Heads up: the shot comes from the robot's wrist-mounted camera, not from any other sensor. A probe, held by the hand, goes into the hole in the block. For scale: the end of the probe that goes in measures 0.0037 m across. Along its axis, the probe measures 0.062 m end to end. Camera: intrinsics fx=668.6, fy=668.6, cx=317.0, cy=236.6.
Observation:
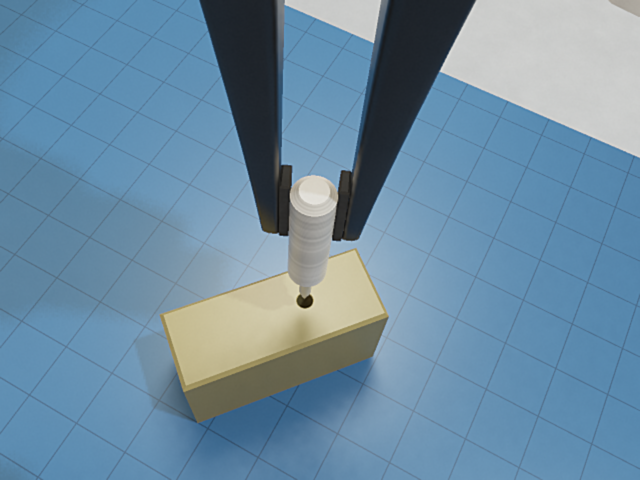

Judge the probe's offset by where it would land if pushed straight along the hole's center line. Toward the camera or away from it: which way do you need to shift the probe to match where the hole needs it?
Away
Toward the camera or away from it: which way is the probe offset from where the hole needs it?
Toward
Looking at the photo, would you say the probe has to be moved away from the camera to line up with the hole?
Yes
